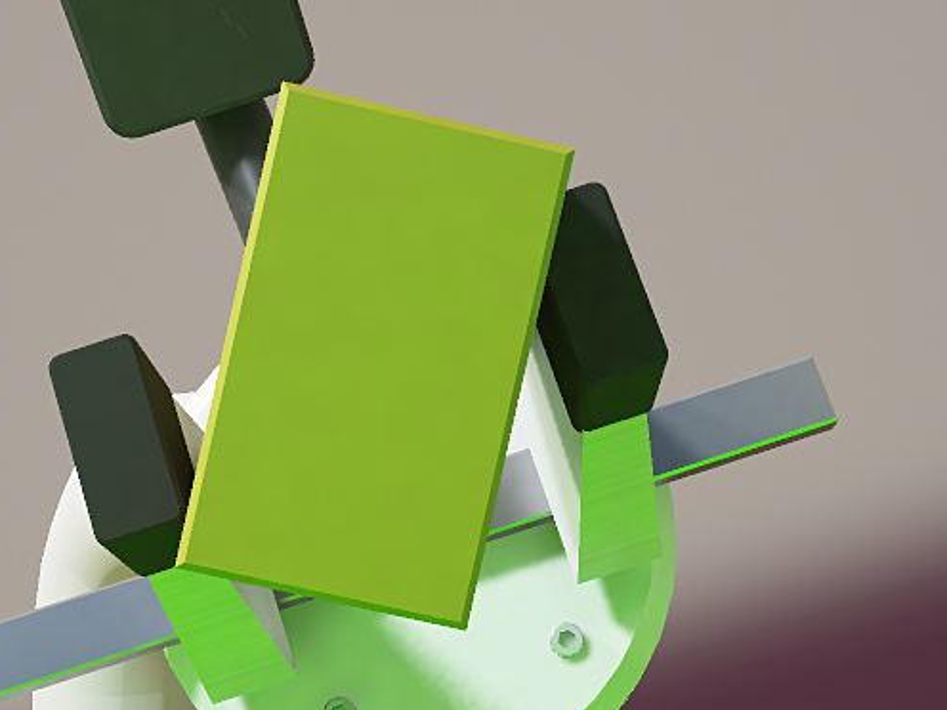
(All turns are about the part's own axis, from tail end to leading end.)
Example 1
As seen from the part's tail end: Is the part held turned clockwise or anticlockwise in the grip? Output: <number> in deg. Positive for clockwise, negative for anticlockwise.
-31

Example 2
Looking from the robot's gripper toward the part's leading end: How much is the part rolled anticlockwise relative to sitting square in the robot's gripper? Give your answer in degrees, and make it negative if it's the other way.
31
